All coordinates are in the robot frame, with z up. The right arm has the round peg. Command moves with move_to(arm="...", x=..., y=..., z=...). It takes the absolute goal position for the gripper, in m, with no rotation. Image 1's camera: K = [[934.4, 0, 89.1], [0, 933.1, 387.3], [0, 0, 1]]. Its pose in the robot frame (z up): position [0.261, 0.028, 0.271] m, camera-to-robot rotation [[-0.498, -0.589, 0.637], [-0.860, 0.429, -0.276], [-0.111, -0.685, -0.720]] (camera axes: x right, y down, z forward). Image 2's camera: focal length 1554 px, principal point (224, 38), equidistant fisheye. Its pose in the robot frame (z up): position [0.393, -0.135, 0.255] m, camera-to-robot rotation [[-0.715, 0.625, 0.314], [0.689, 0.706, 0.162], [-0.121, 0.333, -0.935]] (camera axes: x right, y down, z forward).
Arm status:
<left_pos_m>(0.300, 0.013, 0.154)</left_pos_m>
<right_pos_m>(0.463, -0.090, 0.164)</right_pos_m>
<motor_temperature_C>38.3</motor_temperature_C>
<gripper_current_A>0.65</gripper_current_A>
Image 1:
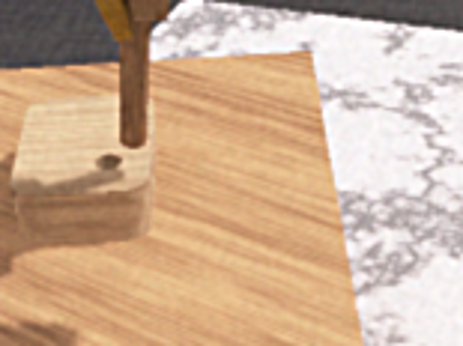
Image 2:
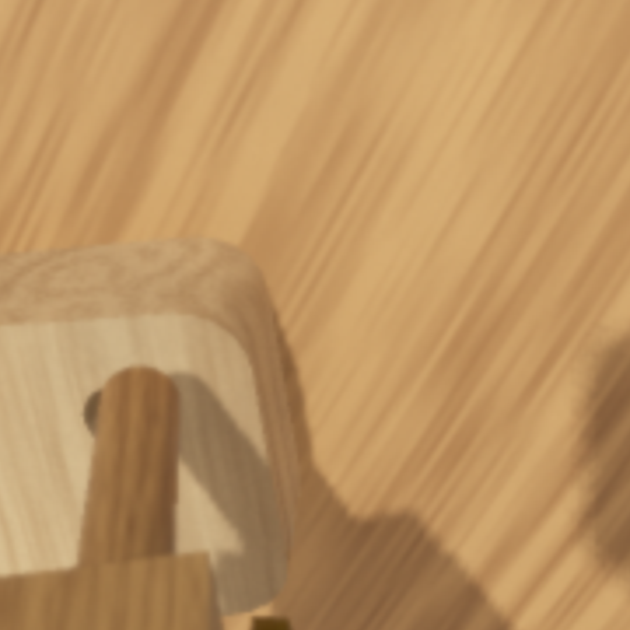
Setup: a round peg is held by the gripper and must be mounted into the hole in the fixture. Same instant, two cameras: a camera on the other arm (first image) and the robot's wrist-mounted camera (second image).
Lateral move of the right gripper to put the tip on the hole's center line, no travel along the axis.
move_to(arm="right", x=0.473, y=-0.086, z=0.164)

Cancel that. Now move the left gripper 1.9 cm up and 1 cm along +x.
move_to(arm="left", x=0.310, y=0.013, z=0.173)
